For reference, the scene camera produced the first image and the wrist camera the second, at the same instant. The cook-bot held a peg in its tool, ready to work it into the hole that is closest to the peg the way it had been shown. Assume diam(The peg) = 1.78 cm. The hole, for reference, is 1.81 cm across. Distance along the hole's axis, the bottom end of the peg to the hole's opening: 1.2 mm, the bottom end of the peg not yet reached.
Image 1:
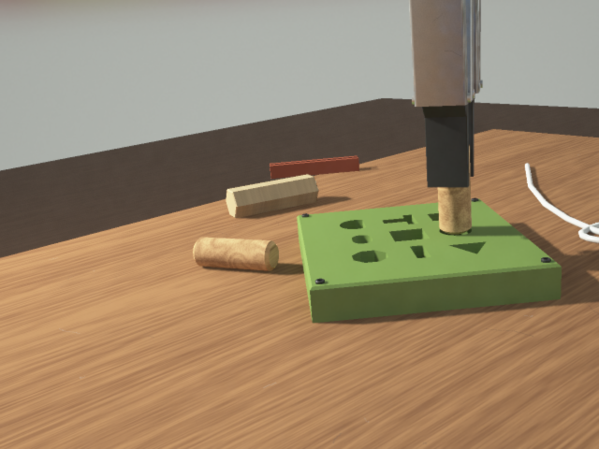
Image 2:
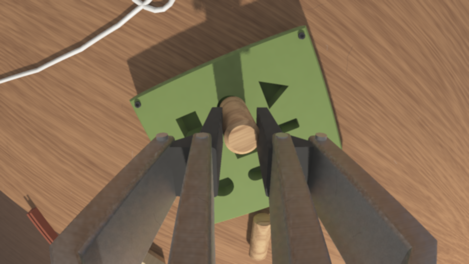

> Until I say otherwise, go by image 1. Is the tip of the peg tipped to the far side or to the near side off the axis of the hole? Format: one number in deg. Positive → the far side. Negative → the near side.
5.8
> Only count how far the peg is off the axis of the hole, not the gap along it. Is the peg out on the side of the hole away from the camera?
No
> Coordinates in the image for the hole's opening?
(455, 230)
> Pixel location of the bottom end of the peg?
(455, 229)
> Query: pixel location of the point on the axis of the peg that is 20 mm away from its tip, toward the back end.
(454, 196)
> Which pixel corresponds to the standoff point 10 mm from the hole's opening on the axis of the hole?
(455, 213)
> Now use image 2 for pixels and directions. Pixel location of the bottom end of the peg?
(232, 108)
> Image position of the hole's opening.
(230, 108)
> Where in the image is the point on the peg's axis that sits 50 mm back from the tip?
(242, 138)
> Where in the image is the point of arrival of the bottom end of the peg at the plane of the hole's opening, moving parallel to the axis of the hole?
(232, 108)
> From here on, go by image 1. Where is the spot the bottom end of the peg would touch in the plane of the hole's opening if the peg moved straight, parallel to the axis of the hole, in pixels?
(455, 231)
